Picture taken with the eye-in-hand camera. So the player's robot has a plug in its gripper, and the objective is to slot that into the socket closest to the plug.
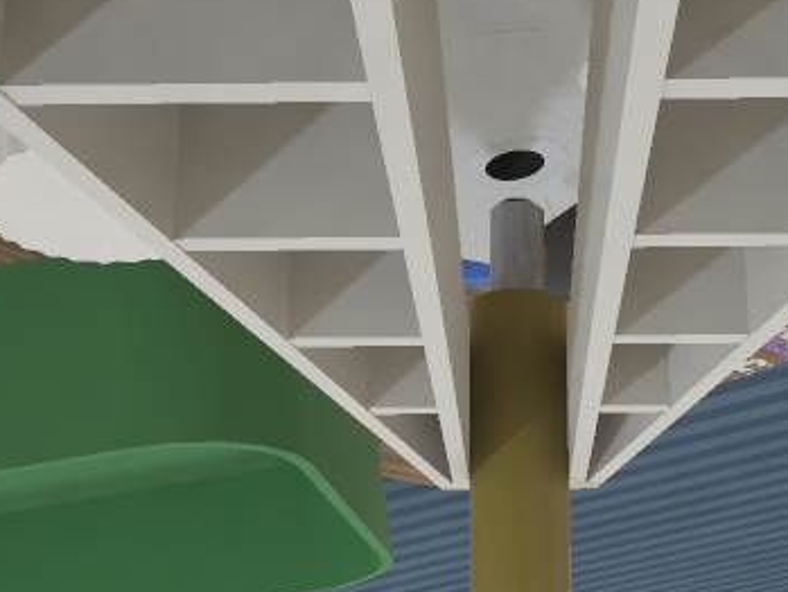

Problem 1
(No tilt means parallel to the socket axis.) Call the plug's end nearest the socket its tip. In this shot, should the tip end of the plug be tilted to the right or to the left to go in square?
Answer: It should be tilted to the left.
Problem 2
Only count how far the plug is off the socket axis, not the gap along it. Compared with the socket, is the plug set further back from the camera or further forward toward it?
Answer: Further forward
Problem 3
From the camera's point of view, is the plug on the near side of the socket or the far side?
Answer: The near side.
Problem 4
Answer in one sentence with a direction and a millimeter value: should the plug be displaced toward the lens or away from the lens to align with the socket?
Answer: It should be displaced 1 mm away from the lens.
